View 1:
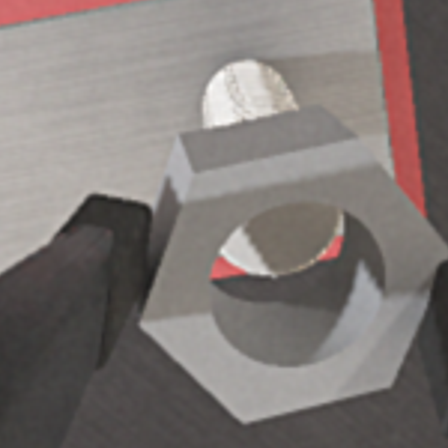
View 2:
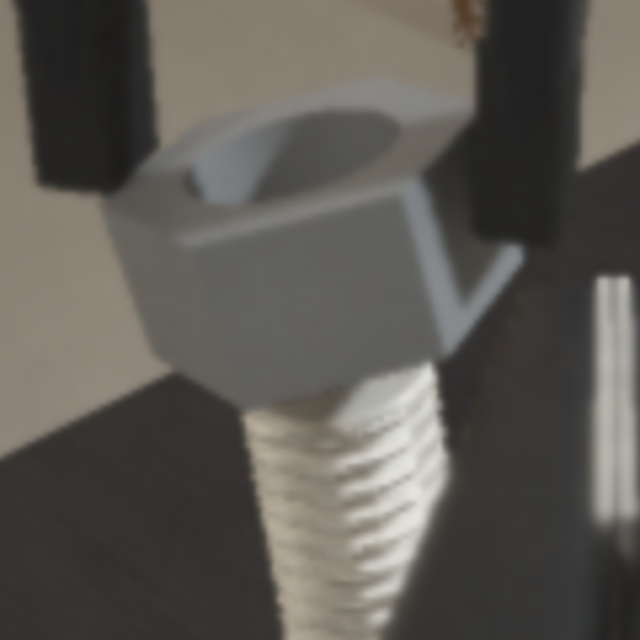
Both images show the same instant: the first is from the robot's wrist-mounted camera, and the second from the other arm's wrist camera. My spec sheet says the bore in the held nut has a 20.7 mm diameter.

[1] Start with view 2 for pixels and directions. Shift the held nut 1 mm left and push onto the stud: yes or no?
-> No. Swing the held nut's rear end 7° right and 2° closer to the camera, pivoting on its leading end. Then make that move, and push it straight on.

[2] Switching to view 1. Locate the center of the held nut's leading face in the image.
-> x=268, y=232

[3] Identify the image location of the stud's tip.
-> x=275, y=213

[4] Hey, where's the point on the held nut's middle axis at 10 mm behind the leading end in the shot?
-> x=285, y=262

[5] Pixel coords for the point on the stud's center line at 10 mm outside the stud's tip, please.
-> x=281, y=239

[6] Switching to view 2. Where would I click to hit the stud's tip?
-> x=335, y=371

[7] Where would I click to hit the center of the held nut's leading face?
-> x=340, y=310

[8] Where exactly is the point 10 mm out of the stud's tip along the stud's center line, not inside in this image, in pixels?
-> x=320, y=283

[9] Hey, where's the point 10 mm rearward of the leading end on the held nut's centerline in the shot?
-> x=313, y=220

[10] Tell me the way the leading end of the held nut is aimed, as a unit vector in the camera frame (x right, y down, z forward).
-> [0.18, 0.88, 0.45]

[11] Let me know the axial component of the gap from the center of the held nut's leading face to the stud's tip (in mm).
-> 7

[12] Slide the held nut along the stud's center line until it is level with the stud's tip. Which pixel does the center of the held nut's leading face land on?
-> x=350, y=368

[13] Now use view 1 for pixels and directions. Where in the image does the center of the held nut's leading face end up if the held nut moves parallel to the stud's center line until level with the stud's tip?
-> x=264, y=215

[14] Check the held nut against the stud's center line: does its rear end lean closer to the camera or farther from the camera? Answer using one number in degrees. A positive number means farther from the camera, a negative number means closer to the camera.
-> 3

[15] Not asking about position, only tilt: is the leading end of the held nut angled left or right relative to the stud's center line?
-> left

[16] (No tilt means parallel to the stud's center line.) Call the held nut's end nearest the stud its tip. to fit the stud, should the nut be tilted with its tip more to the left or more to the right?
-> right
